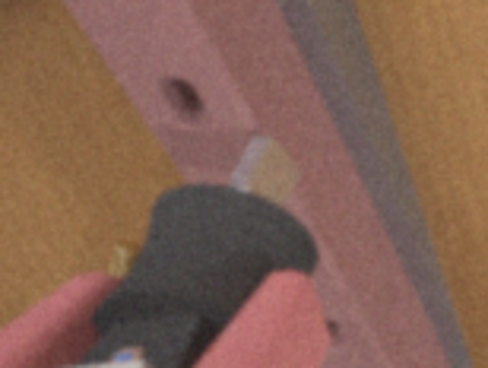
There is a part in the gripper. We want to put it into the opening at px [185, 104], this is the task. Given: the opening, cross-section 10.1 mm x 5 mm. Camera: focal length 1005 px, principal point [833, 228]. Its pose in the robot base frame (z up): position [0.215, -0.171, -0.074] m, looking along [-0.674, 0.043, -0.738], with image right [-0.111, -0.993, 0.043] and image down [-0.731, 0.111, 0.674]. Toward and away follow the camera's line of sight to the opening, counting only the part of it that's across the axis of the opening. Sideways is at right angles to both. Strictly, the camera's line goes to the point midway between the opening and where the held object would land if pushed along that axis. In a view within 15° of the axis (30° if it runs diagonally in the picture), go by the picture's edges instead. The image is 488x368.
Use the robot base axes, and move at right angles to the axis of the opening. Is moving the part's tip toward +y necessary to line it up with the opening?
Yes

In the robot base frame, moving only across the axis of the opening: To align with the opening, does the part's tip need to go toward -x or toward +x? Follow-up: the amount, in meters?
+x, 0.011 m

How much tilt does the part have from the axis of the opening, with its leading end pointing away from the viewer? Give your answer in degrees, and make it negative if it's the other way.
2

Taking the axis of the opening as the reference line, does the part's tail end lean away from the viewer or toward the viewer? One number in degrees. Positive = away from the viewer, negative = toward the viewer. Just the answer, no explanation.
-2

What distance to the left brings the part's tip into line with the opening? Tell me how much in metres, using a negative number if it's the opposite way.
0.014

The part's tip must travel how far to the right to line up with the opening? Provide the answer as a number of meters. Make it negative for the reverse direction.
-0.014

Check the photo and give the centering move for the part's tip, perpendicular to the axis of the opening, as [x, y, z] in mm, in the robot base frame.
[11.2, 7.9, 1.4]

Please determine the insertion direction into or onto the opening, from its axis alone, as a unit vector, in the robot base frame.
[0.13, -0.02, -0.99]

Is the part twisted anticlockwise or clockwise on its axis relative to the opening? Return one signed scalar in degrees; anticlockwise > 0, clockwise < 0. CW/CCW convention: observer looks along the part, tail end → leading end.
10

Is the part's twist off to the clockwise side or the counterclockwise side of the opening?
counterclockwise

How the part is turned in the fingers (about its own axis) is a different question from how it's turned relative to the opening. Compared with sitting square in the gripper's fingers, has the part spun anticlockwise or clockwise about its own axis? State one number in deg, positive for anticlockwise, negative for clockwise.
10

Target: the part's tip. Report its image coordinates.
[276, 156]

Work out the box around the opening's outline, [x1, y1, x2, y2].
[156, 78, 213, 129]

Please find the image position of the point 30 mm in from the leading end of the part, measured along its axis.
[203, 311]

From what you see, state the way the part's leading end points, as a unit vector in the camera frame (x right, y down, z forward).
[-0.04, -0.75, 0.66]

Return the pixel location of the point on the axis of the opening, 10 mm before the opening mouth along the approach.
[159, 153]

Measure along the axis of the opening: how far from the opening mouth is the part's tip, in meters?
0.001 m

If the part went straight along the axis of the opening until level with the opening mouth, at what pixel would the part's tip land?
[277, 152]
